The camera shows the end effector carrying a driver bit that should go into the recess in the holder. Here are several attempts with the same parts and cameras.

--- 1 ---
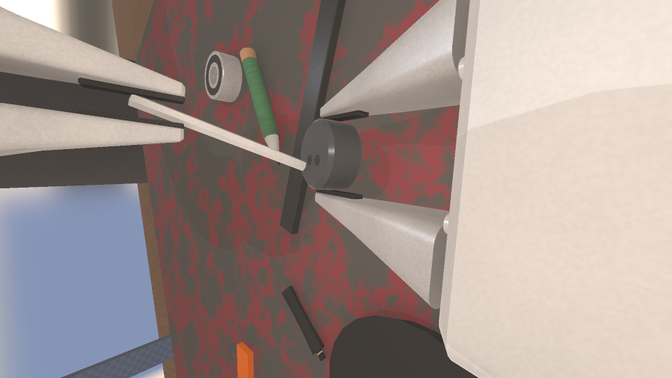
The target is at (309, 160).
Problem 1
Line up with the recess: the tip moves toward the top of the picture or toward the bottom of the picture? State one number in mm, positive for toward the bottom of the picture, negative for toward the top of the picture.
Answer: -3.2
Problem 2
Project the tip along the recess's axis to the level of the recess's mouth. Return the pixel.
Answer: (308, 166)
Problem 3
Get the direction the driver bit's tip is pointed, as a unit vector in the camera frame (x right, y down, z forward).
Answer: [0.81, 0.30, 0.51]

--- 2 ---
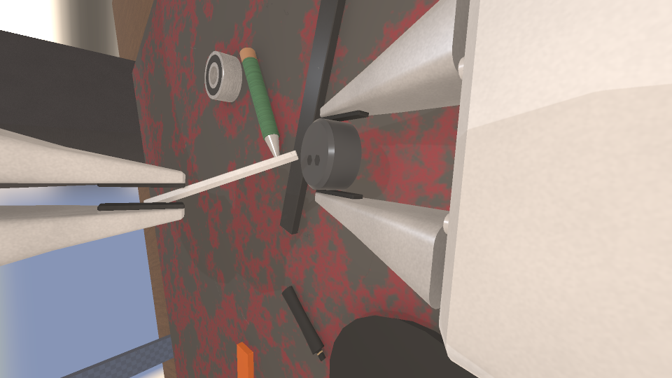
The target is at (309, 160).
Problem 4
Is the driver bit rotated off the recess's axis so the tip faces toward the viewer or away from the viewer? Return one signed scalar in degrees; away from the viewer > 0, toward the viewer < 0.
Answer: -23
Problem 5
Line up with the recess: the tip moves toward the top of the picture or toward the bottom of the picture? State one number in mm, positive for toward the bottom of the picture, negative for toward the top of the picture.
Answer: 2.1
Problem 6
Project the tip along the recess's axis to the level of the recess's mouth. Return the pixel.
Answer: (311, 155)
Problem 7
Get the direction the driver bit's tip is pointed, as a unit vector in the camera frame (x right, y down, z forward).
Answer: [0.94, -0.33, 0.08]

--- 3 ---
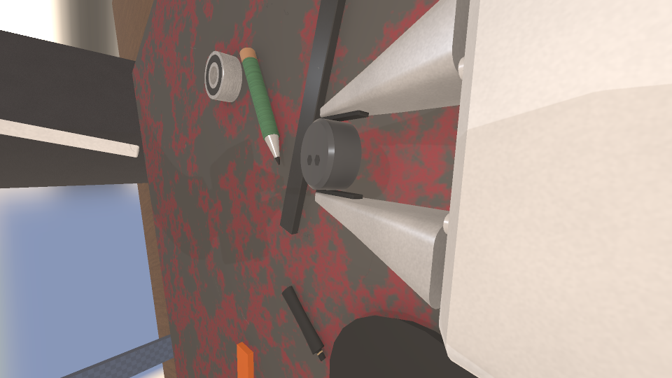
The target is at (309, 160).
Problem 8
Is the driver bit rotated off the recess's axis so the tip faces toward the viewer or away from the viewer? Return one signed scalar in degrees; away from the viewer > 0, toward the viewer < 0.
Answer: 0
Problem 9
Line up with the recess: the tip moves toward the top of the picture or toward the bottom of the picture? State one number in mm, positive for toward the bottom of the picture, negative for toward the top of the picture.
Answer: -2.0
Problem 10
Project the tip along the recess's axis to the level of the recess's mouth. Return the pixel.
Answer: (307, 163)
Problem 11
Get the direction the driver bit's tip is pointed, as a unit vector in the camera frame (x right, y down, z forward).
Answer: [0.84, 0.15, 0.52]

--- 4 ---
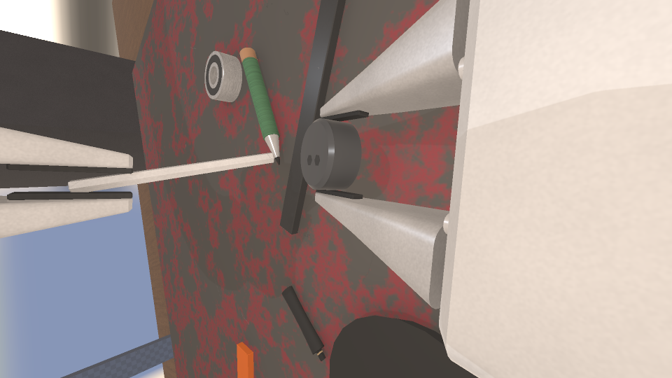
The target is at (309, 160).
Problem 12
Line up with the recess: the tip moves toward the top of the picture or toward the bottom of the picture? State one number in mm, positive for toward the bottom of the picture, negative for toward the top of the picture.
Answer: -0.1
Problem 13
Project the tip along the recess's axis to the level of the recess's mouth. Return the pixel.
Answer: (307, 160)
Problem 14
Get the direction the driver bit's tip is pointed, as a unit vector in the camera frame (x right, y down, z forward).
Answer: [0.85, -0.20, 0.49]

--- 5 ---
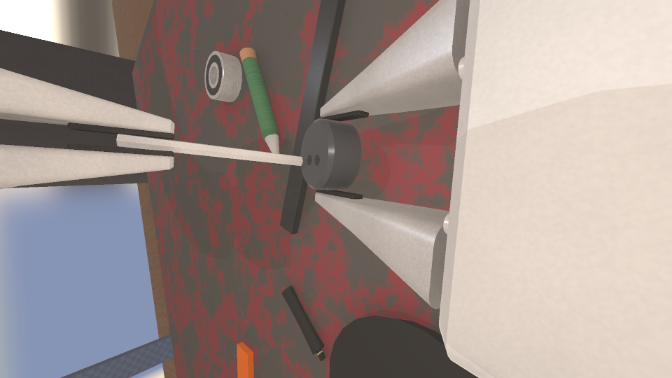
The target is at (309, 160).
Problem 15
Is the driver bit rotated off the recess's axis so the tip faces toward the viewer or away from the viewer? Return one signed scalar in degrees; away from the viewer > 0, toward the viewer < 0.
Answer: 1
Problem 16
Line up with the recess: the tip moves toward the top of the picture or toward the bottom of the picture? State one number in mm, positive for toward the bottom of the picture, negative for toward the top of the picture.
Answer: -0.9
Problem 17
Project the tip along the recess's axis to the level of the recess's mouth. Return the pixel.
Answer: (307, 161)
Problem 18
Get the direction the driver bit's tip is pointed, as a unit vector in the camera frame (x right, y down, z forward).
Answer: [0.85, 0.05, 0.52]

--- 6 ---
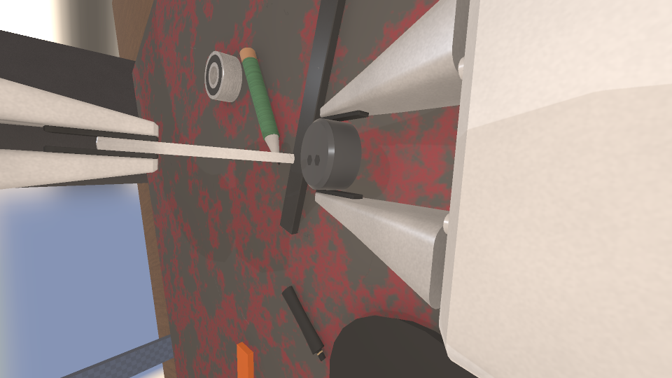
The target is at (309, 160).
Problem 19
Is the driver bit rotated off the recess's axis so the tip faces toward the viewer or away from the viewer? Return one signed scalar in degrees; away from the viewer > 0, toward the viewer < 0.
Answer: 0
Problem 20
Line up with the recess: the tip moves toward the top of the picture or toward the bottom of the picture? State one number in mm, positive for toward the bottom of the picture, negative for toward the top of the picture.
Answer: 0.0
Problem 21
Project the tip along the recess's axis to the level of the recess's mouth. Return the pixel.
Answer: (309, 160)
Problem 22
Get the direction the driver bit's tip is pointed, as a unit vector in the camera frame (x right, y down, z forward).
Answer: [0.86, 0.02, 0.51]

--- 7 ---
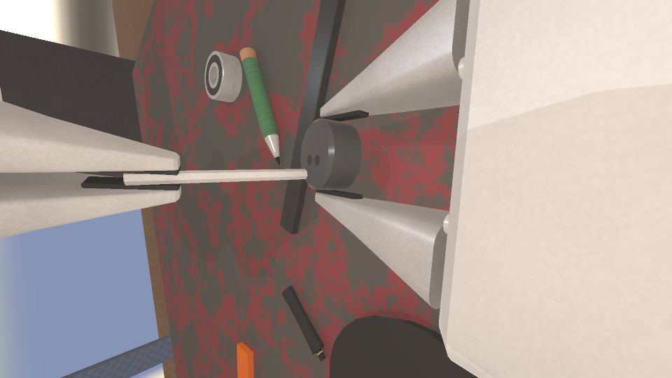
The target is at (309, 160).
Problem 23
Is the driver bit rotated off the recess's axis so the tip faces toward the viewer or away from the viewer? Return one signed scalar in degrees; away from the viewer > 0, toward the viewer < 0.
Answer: 0
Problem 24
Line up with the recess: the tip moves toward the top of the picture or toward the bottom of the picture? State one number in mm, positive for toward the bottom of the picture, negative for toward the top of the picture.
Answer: -6.8
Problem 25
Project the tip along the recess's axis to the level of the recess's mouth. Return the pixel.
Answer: (308, 174)
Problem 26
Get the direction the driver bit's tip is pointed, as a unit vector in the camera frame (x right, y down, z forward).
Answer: [0.86, -0.05, 0.50]
